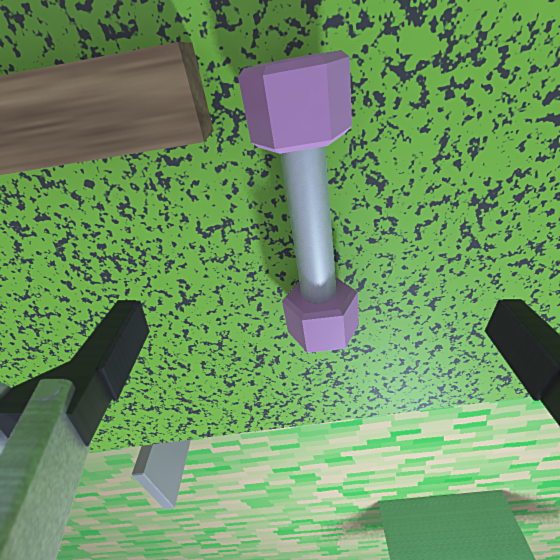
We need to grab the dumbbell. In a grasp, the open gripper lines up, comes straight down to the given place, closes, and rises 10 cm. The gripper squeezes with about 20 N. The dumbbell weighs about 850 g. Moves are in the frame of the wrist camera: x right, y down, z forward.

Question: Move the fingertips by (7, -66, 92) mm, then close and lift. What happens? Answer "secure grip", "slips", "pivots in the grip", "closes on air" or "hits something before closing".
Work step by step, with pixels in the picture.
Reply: Open fingertips: (221, 183) and (401, 182)
Their height above the table: 18 mm
Way in: clear.
The fingers overlap it by 17 mm from their tips.
Width at the pads: 25 mm
Once gripped, the pads press on it about 5° from head-on.
Weight: about 850 g
Center of mass: (311, 227), 25 mm horizontally from the middle of where it's gripped
That's more twist than the pads can resist.
Answer: pivots in the grip
